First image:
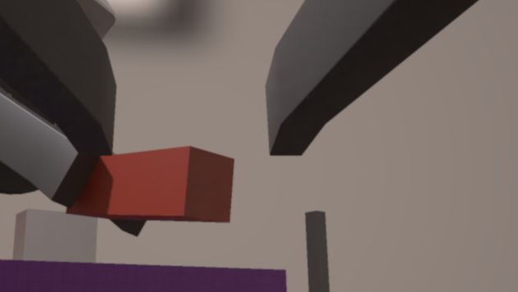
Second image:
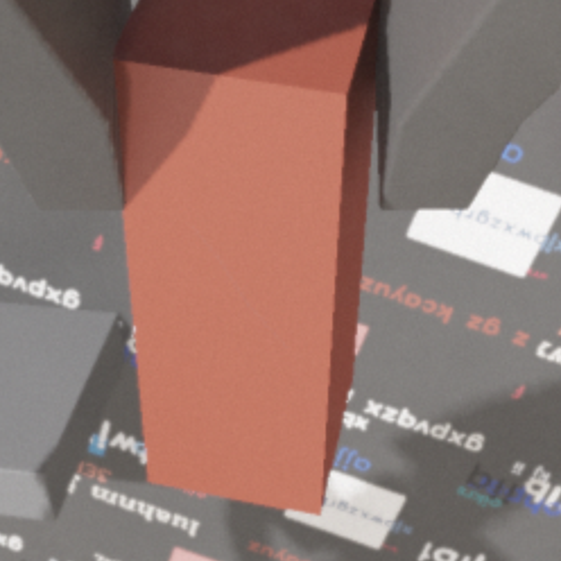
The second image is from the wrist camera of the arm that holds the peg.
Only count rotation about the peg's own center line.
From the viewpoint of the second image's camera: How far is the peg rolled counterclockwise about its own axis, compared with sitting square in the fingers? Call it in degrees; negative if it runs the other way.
-13
